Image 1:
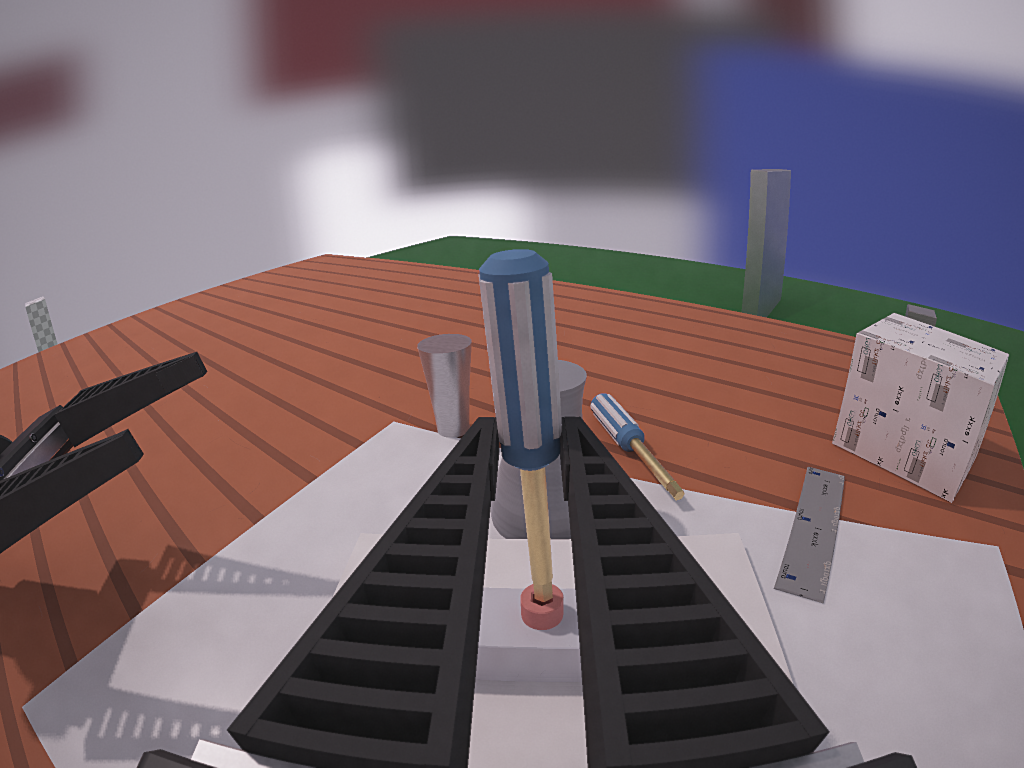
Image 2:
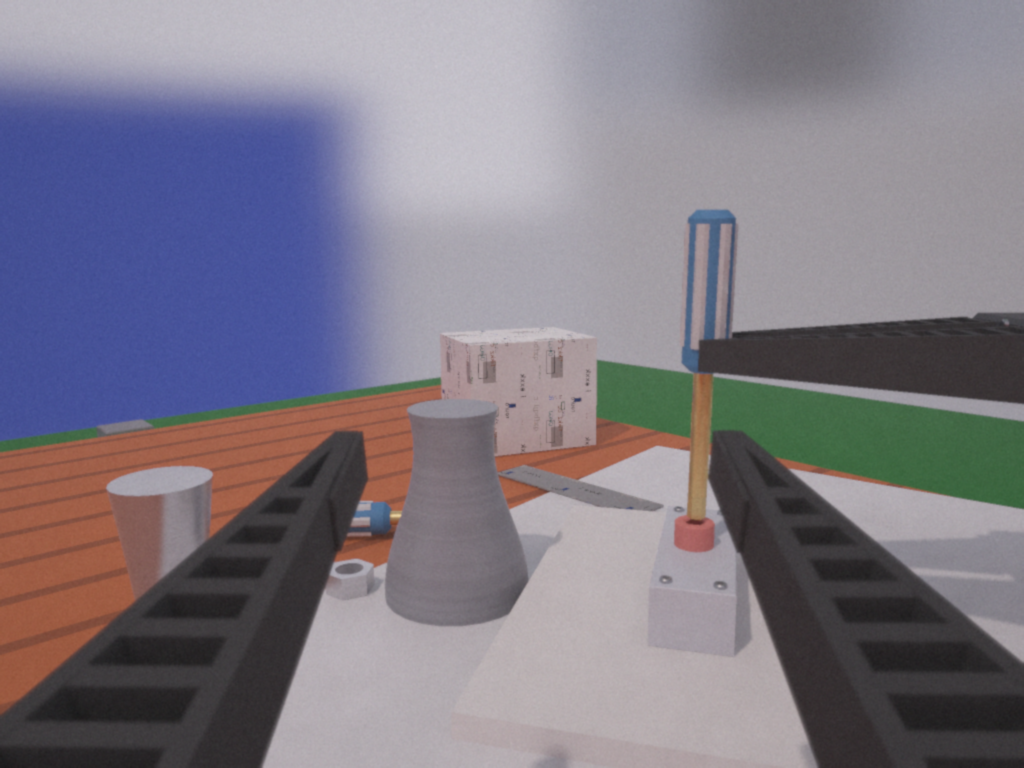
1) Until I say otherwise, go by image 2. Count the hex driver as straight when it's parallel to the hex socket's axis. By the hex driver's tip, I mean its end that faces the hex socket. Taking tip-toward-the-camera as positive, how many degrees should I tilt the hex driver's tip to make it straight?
2.7 degrees

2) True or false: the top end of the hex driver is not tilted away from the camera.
True

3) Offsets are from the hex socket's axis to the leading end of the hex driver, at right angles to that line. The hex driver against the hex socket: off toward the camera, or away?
away

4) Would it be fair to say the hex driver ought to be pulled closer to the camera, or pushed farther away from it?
pulled
